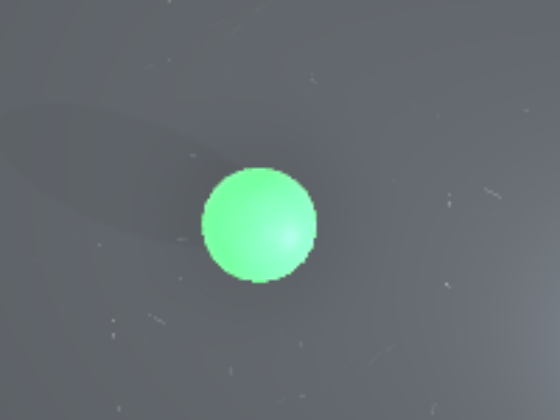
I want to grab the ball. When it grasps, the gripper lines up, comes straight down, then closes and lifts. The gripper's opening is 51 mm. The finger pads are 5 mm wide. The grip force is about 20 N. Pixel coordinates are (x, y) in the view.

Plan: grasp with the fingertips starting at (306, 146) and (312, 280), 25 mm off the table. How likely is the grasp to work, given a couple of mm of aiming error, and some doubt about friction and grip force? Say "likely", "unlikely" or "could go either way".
unlikely
